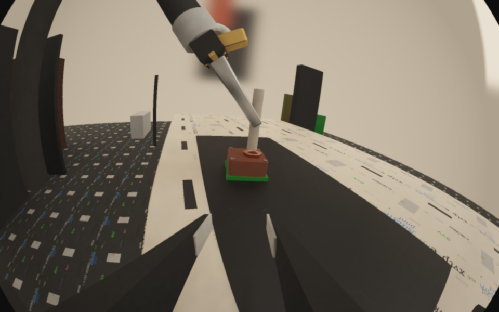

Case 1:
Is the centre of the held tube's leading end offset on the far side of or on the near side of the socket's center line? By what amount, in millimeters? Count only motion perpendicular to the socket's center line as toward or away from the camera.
Unclear from this view: somewhere between 11.0 mm to the near side and 12.0 mm to the far side. A closer look or another angle would help.
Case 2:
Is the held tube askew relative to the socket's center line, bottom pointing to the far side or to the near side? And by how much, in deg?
0.0 deg
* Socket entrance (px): (252,152)
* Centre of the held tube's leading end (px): (251,148)
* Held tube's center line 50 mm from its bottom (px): (255,118)
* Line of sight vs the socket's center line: 72.4 deg
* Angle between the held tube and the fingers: 37.9 deg
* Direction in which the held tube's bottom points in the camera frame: [-0.11, 0.94, 0.32]
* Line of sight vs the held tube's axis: 73.5 deg
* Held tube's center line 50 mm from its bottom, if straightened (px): (255,118)
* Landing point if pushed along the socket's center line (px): (251,153)
